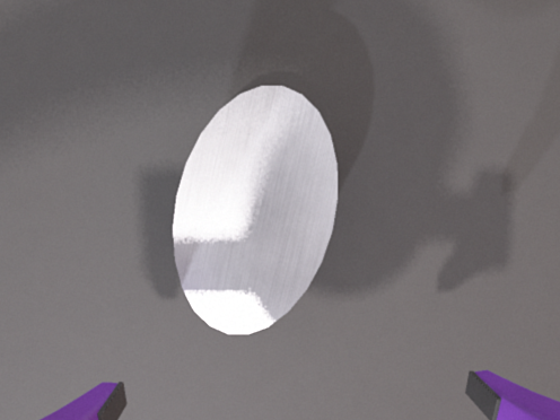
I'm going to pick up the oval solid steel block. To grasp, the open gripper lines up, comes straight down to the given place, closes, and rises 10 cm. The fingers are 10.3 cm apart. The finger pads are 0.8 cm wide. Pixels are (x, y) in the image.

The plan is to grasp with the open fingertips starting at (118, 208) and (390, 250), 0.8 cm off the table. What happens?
It's held firmly, and lifts cleanly.
